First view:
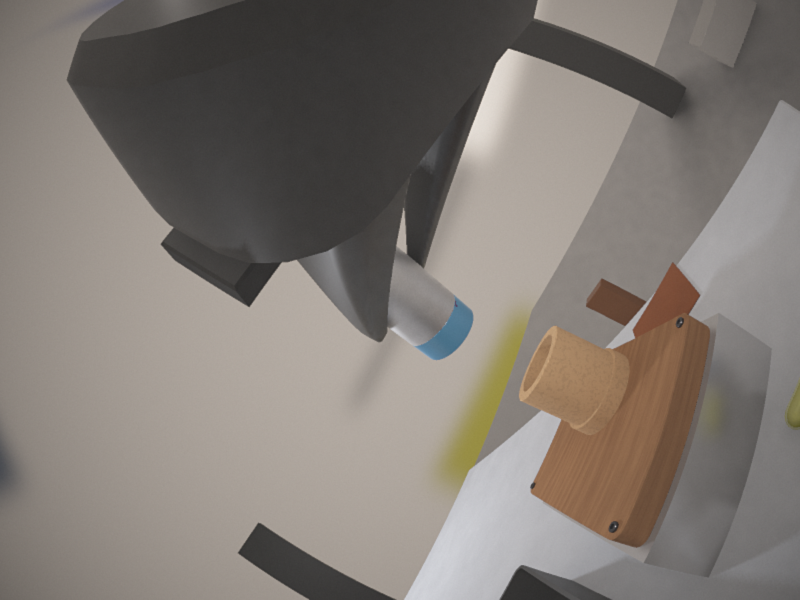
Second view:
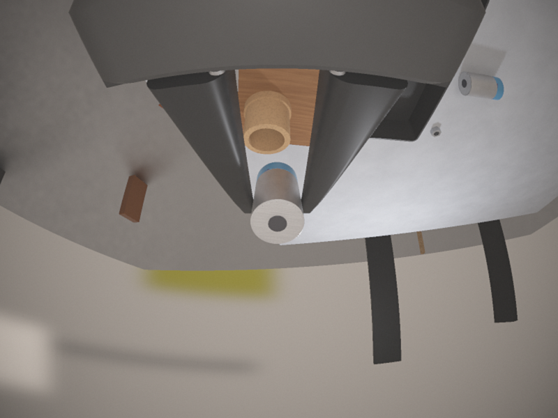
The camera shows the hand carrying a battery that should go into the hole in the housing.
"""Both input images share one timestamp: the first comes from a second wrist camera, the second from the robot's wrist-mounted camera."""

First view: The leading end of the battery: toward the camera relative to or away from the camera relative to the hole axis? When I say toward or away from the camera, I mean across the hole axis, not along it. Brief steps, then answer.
The first view: tip at (450, 333), hole at (537, 362)
The second view: tip at (276, 180), hole at (266, 140)
Let g be the gap along the axis, d the offset away from the first view's camera, and s the offset downward in the first view
s ≈ 5.5 mm
In the first view it looks 47.1 mm out along the axis: 0.98 g + 0.2 d = 47.1
In the second view it looks 32.4 mm out along the axis: 0.76 g + 0.61 d + 0.22 s = 32.4
Solving: g = 50.5 mm, d = -11.7 mm
So: Toward

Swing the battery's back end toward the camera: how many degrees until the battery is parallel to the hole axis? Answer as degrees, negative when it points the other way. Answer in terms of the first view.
-32

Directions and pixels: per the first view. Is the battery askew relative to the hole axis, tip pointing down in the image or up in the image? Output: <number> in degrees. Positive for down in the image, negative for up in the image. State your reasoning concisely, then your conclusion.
Tip at (450, 333)
30 mm back along its center line: (407, 299)
If it were straight, that would be at (398, 309)
The difference has a component of 12.3 px up in the image
At about 1.97 px/mm, that's 12.3 / 1.97 = 6.2 mm
Its back end leans asin(6.2 / 30) = 12° that way, so its tip points down in the image
So: 12
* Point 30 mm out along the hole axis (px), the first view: (489, 340)
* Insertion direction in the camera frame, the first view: [0.88, 0.41, -0.22]
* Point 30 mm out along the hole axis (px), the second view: (265, 166)
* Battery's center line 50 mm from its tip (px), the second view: (277, 213)
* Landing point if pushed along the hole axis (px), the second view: (276, 133)
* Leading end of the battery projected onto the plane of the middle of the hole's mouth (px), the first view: (537, 374)
